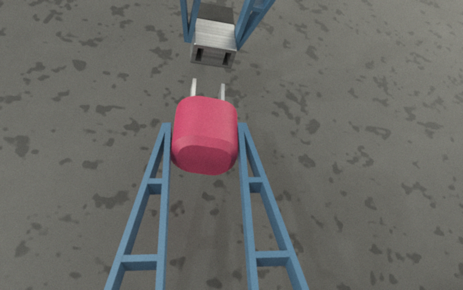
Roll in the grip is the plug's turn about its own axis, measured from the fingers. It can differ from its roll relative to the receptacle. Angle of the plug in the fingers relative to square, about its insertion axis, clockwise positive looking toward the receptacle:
+10°

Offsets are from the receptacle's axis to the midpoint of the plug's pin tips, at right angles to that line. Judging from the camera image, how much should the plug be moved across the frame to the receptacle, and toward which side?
2.9 mm toward the right

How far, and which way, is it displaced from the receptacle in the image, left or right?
2.9 mm left

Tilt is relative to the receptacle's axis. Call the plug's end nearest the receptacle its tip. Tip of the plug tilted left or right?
Right

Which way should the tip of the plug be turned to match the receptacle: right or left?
Left

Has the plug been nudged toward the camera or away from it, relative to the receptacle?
Away from it

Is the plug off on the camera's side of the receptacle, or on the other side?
the other side

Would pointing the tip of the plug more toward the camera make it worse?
No

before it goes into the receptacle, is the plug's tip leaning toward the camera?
no
